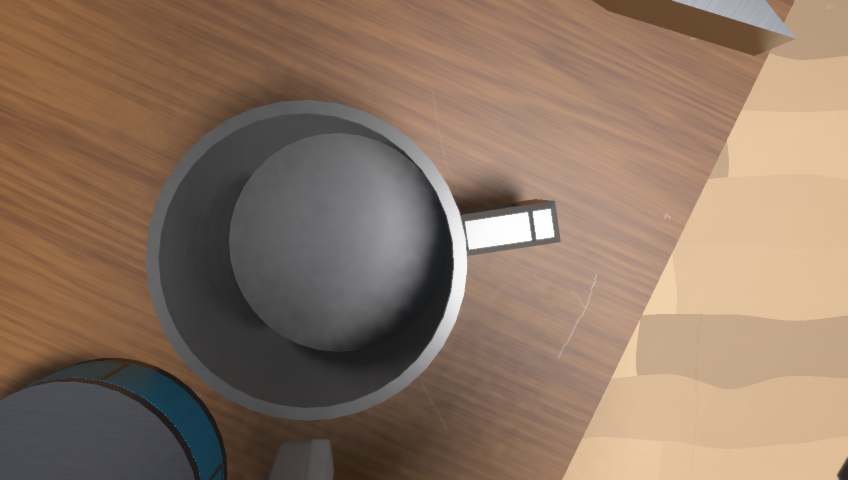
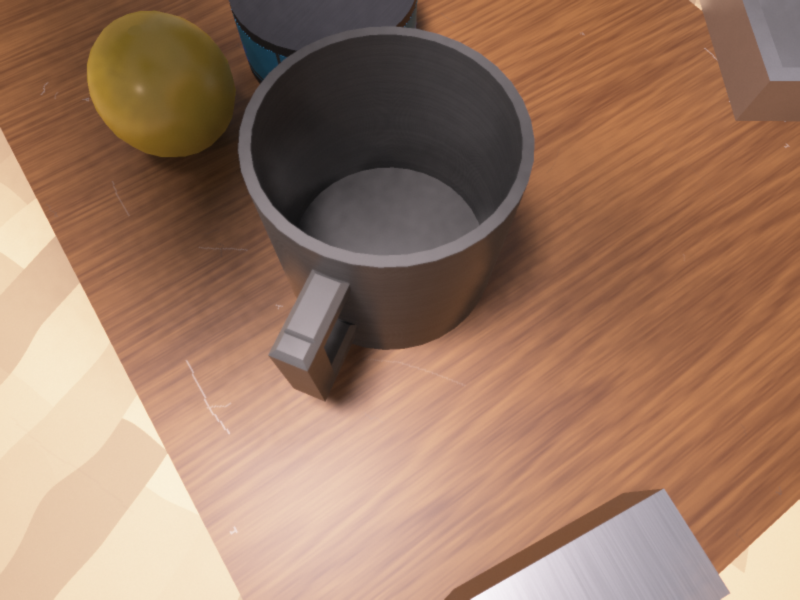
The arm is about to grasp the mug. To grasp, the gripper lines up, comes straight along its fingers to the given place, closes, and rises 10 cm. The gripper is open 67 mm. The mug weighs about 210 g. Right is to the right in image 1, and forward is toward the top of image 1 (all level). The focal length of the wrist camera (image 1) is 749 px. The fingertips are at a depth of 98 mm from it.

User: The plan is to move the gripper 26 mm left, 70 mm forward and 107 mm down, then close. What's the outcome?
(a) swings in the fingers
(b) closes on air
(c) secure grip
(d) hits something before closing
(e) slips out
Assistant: b

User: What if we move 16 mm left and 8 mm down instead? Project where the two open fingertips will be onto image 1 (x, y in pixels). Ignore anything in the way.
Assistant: (225, 432) and (695, 436)

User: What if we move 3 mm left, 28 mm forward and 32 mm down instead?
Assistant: (340, 229) and (731, 231)

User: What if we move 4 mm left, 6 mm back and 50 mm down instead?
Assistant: (344, 394) and (682, 396)
